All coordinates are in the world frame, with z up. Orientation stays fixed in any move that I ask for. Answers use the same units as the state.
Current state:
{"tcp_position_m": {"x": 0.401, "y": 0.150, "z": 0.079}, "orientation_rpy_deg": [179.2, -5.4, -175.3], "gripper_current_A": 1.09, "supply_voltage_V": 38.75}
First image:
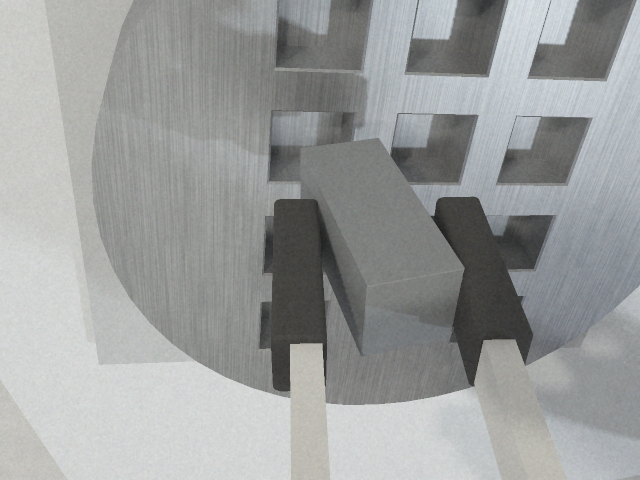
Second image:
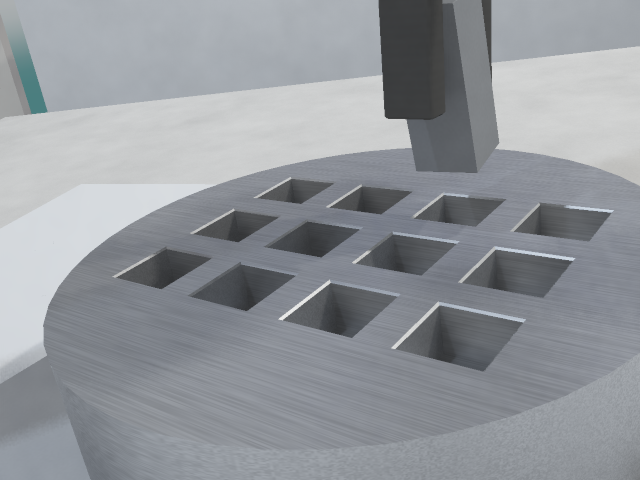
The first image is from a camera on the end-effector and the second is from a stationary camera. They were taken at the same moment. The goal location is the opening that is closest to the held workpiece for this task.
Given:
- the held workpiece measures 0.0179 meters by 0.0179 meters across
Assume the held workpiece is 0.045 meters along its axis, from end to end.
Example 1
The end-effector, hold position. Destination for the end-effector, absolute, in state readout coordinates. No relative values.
{"x": 0.401, "y": 0.150, "z": 0.079}

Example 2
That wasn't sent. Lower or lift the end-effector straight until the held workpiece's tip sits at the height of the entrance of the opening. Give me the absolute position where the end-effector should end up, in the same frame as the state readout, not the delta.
{"x": 0.401, "y": 0.150, "z": 0.062}
